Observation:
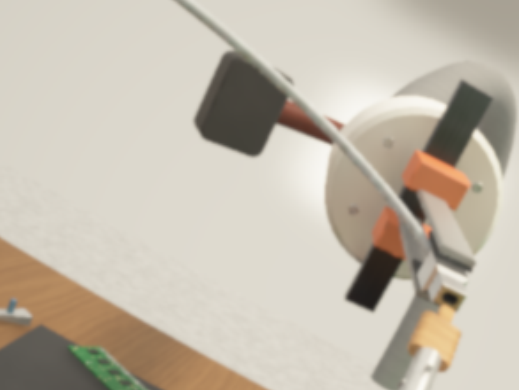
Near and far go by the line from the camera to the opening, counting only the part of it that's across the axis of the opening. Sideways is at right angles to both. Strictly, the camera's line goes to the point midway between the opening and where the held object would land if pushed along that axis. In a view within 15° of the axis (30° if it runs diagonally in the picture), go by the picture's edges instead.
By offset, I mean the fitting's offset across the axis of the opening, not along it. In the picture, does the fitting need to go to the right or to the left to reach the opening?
It needs to go to the right.
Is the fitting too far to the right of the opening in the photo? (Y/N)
N
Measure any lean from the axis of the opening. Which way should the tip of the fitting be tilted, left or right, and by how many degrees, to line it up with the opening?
Left, 22 degrees
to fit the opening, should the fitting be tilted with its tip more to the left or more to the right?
left
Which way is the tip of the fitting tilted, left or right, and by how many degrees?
Right, 22 degrees
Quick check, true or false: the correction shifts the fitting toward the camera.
False
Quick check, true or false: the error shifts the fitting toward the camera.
True
